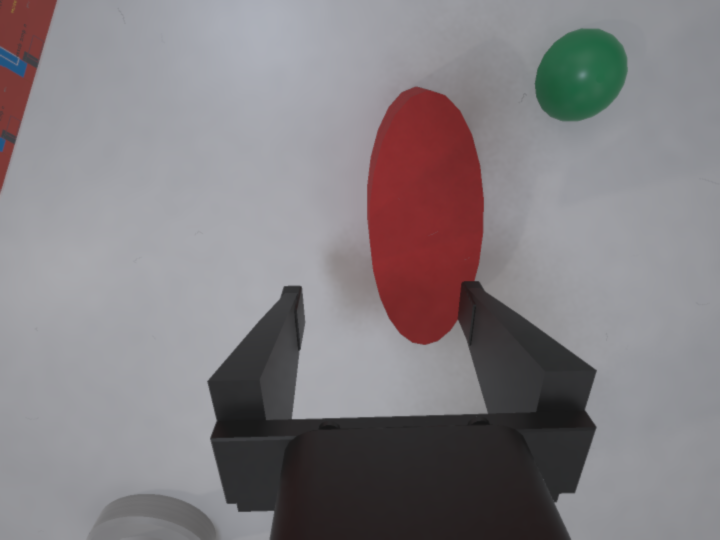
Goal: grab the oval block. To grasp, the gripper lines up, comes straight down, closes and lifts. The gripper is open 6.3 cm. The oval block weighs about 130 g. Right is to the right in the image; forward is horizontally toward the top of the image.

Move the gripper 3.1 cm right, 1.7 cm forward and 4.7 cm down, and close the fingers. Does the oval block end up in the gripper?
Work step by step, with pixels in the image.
Open fingertips: (375, 224) and (503, 220)
Their height above the table: 1.1 cm
Way in: a finger hits the oval block at (369, 239).
Answer: No
